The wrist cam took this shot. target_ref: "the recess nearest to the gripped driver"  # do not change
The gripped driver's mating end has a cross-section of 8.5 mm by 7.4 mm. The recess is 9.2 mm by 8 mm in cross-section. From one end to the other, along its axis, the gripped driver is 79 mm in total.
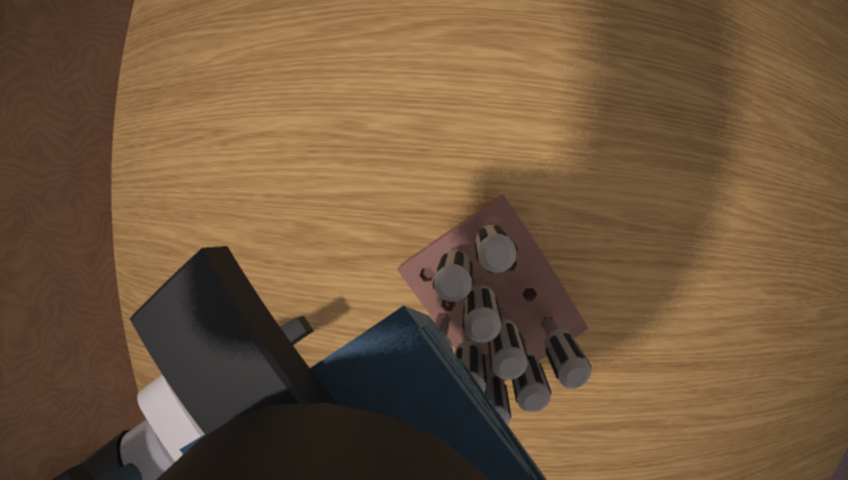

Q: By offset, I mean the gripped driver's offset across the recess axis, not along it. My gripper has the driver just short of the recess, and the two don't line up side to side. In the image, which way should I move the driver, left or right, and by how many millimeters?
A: Right, 2 mm
